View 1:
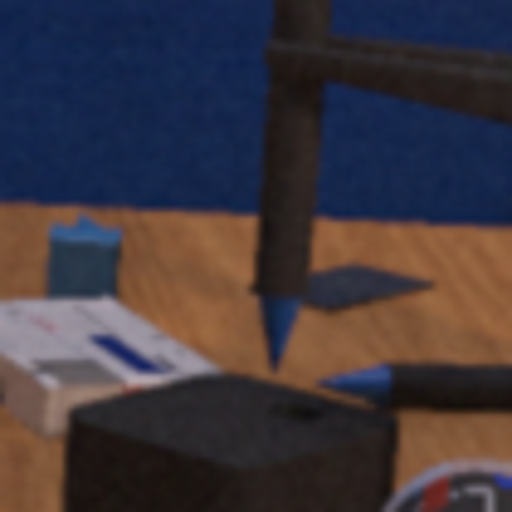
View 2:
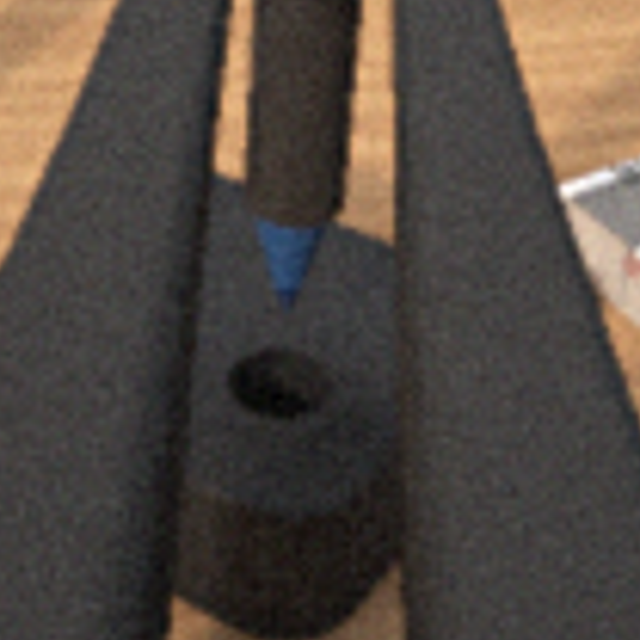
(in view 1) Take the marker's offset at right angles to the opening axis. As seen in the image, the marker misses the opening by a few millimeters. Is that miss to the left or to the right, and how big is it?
To the left, 5 mm
